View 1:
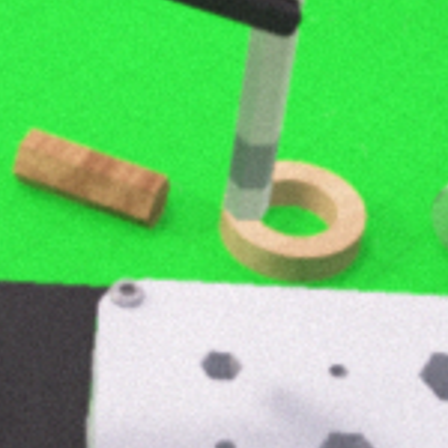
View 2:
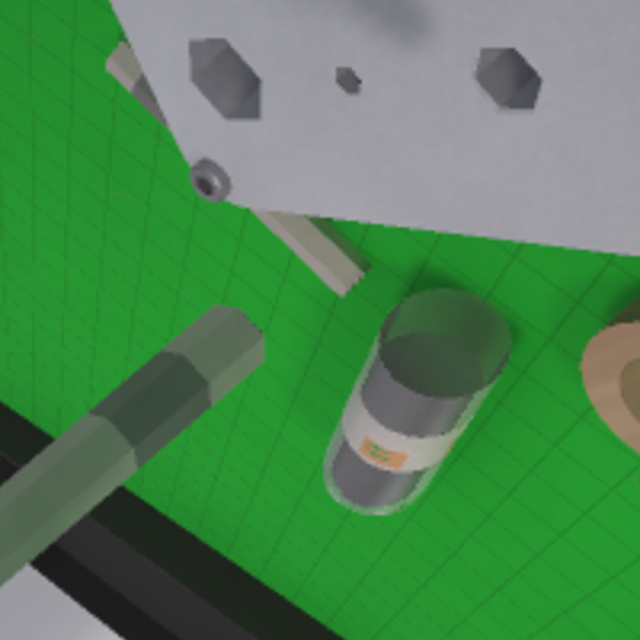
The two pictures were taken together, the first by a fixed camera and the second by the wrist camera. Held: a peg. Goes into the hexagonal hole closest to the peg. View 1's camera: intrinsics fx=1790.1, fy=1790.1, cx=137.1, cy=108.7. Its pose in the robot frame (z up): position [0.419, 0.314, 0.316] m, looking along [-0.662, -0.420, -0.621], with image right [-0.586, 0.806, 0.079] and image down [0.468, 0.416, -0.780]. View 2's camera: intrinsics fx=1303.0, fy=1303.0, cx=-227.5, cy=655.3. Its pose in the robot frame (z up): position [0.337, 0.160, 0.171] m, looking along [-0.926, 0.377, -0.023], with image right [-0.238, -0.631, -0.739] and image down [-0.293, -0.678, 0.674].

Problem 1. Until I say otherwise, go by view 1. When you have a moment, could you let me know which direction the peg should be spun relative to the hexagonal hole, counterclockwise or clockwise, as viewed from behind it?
Clockwise

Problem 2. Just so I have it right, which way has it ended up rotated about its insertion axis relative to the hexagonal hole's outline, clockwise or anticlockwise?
Anticlockwise

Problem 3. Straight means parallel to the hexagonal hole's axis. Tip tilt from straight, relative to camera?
2° away from the camera.

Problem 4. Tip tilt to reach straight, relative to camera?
2° toward the camera.

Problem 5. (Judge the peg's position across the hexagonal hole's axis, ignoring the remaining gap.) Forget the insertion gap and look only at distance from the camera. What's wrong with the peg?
Too far from the camera.
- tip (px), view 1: [245, 208]
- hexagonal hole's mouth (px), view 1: [221, 364]
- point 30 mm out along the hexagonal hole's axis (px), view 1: [239, 248]
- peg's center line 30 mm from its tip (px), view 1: [266, 78]
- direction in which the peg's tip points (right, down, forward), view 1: [-0.08, 0.75, 0.65]
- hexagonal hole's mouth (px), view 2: [505, 80]
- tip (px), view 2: [241, 331]
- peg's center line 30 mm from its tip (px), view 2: [27, 513]
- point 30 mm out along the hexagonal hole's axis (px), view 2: [298, 269]
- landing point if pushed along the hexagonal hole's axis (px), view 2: [506, 88]
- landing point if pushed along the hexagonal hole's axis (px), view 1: [221, 361]
